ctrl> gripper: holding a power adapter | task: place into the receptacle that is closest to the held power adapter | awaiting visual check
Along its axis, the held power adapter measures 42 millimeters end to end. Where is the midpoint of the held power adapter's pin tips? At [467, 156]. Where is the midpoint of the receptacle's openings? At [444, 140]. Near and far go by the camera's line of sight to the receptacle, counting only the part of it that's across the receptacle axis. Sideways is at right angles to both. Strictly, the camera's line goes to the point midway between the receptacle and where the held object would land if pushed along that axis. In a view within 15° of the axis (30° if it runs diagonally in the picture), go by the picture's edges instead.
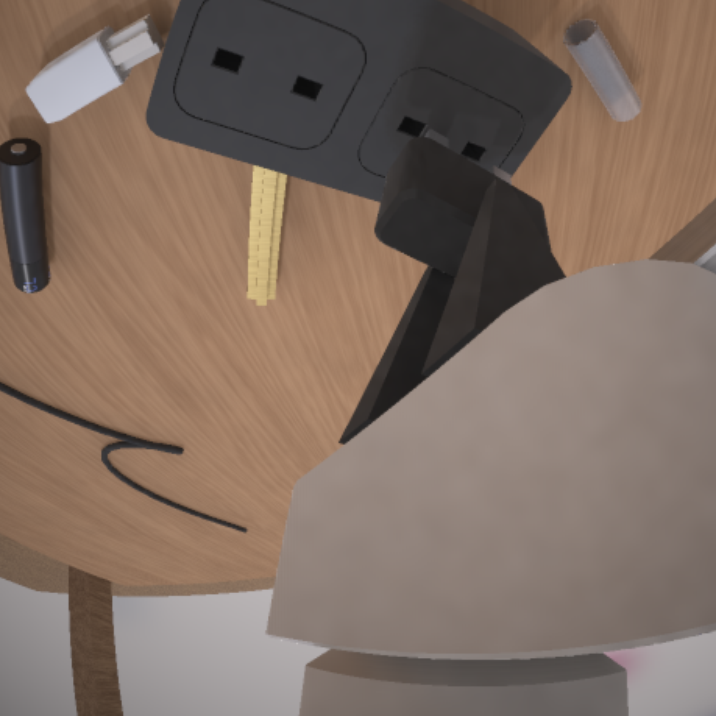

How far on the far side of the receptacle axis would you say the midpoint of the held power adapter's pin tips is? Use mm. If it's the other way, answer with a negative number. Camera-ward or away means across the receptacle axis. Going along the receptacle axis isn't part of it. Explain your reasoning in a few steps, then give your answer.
Leading end at [467, 156], receptacle at [444, 140]
Gap along the axis ≈ 4.2 mm
Pushed straight in, it lands at [463, 148]
Its miss has a component of 16.6 px farther from the camera
Scale that way ≈ 2.74 px/mm
Offset = 16.6 / 2.74 = 6.1 mm
So: 6.1
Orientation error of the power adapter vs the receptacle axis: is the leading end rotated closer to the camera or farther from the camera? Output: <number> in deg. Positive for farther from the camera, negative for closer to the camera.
10
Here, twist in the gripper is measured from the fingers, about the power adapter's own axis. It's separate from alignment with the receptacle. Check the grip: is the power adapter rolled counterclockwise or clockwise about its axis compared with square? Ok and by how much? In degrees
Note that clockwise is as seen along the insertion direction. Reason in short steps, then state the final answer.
Across its leading end, its midline runs from [426, 132] to [506, 178]
Square in the fingers, that would run from [426, 132] to [506, 178]
So it's rolled about 0°
So: 0 degrees
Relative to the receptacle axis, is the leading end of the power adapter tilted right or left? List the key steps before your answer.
Leading end at [467, 156]
30 mm back along its center line: [467, 220]
If it were straight, that would be at [505, 220]
The difference has a component of 33.0 px left
At about 4.06 px/mm, that's 33.0 / 4.06 = 8.1 mm
Its back end leans asin(8.1 / 30) = 16° that way, so its leading end points right
So: Right
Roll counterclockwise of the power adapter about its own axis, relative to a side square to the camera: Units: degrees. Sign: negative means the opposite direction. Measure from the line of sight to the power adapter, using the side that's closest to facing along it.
-34
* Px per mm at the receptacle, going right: 3.4
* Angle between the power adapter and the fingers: 0 degrees
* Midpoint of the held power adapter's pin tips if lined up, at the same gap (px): [448, 147]
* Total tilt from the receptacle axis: 18 degrees
